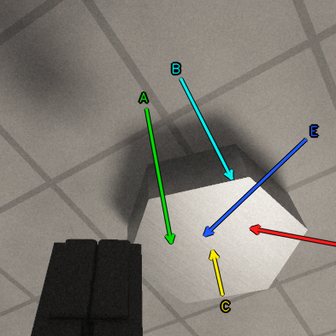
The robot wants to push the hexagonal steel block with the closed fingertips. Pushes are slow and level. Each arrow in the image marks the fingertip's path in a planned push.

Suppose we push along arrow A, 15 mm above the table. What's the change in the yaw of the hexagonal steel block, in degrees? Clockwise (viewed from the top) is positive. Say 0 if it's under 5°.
-20
